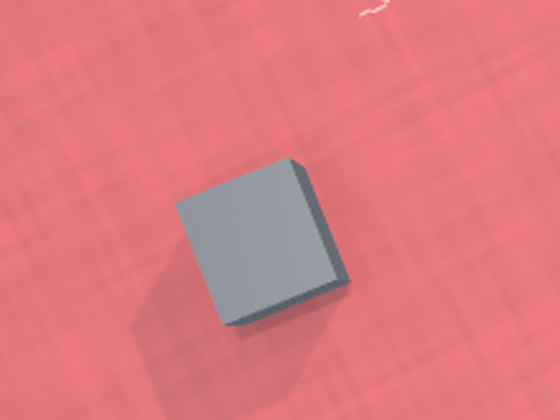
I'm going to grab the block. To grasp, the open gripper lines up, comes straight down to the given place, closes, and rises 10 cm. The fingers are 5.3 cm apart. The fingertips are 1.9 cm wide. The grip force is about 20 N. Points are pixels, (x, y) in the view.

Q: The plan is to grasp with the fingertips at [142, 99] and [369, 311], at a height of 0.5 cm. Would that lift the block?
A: Yes
